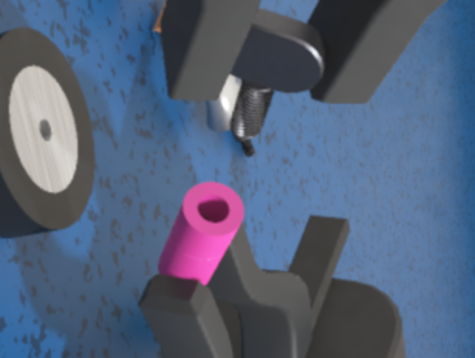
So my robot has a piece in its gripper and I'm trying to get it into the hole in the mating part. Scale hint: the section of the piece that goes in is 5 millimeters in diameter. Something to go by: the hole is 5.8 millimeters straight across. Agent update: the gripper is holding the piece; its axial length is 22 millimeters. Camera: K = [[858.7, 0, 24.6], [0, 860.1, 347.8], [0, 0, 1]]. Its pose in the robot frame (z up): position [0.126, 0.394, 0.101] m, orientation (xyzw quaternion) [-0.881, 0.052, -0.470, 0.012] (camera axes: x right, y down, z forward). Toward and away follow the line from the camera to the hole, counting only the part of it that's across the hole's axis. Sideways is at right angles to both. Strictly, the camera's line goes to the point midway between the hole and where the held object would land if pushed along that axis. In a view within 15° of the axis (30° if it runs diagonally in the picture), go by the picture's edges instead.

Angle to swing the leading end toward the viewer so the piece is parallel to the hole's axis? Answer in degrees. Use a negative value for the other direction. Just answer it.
3
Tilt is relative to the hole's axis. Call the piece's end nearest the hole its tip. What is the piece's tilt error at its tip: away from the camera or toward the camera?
The tip is off by 3° away from the camera.
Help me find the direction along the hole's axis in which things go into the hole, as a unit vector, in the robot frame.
[0.72, -0.38, -0.58]
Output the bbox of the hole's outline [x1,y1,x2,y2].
[197, 194, 229, 222]
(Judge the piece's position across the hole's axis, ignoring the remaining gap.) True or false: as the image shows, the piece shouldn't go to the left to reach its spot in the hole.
True
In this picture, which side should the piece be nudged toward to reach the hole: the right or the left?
It should be nudged toward the right.
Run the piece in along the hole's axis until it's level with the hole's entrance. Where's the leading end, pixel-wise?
(204,212)
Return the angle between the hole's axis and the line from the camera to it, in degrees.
34
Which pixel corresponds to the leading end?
(245,126)
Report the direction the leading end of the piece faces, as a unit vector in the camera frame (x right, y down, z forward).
[0.05, 0.35, 0.93]
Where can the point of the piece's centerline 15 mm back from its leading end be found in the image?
(266,60)
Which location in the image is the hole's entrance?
(213,208)
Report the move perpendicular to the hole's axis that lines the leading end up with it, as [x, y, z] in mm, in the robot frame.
[1.3, 0.5, 1.2]
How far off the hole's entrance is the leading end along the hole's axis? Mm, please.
25.8 mm
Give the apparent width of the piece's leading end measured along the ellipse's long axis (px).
32
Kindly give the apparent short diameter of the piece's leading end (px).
27
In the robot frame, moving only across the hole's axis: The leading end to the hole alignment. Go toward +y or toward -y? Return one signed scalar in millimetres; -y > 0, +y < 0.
-0.5
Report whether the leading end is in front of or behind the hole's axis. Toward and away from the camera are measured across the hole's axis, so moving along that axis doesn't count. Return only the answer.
in front
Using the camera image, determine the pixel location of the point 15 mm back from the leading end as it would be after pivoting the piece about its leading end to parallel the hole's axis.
(277,59)
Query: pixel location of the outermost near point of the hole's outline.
(207,221)
